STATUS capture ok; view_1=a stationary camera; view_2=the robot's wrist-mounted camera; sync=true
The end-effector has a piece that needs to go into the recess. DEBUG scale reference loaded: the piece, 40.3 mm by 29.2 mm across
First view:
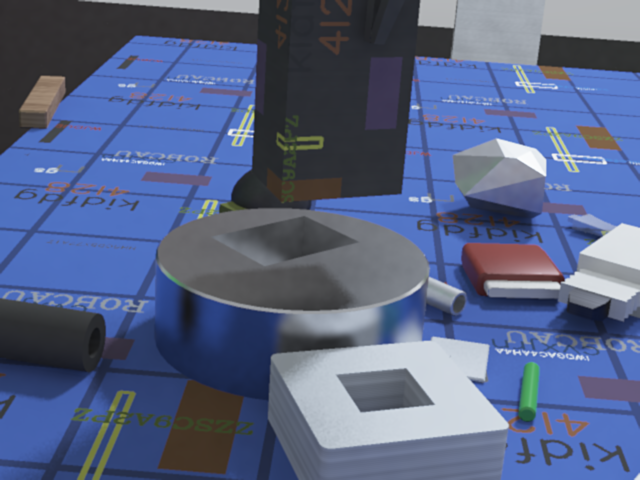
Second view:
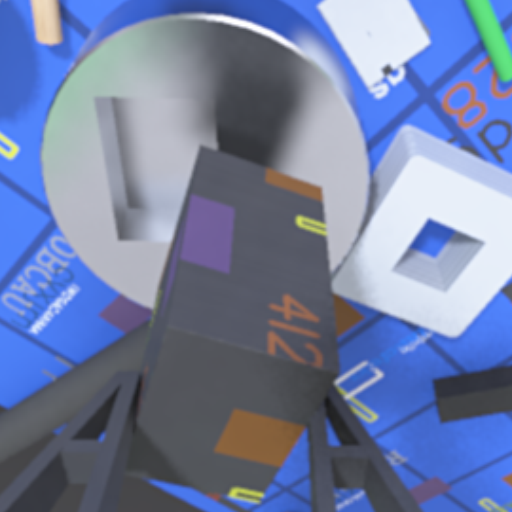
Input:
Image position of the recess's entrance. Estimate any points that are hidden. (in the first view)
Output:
[285, 239]
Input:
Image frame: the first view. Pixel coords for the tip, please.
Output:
[325, 183]
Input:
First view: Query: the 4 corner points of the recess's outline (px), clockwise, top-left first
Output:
[210, 236], [304, 215], [359, 242], [264, 266]
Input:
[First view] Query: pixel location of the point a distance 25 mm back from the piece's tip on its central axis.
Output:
[330, 107]
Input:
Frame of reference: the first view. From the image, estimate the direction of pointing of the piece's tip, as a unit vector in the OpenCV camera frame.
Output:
[-0.06, 0.93, 0.36]
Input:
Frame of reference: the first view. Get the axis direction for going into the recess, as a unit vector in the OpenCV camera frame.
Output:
[-0.06, 0.93, 0.36]
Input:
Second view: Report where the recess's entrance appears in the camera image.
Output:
[162, 176]
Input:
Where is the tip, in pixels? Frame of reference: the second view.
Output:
[235, 238]
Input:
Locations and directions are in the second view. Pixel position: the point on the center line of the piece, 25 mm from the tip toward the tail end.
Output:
[230, 301]
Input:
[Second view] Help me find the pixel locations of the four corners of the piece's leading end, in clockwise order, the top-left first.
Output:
[200, 143], [322, 186], [262, 314], [158, 284]
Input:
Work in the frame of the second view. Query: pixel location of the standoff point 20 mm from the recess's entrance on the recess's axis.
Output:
[152, 214]
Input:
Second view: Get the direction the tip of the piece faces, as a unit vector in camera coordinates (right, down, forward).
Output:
[0.01, -0.73, 0.69]
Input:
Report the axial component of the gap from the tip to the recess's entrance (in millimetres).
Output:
26.6 mm
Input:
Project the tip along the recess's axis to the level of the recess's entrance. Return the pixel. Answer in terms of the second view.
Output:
[239, 185]
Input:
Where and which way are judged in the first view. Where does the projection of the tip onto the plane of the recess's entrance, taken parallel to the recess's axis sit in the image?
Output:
[320, 260]
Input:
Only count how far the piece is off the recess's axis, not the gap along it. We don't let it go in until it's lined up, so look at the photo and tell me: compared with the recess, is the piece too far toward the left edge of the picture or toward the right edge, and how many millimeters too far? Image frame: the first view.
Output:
Toward the right edge, 12.0 mm
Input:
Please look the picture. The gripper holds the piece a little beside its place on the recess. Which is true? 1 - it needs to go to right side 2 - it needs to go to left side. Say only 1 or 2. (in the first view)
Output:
2
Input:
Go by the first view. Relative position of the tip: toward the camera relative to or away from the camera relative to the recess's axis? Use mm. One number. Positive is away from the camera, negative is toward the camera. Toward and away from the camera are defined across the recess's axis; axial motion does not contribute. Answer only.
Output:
-17.3
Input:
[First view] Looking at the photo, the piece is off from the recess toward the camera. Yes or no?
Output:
Yes
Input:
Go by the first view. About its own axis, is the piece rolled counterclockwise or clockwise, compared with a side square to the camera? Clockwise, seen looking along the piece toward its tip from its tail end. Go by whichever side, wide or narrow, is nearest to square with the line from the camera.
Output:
counterclockwise
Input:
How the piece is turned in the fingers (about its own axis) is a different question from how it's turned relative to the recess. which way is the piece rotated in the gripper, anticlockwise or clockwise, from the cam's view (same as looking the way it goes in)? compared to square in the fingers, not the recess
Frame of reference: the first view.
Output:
clockwise
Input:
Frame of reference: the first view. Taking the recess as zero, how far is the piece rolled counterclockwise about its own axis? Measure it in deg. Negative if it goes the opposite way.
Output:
-19
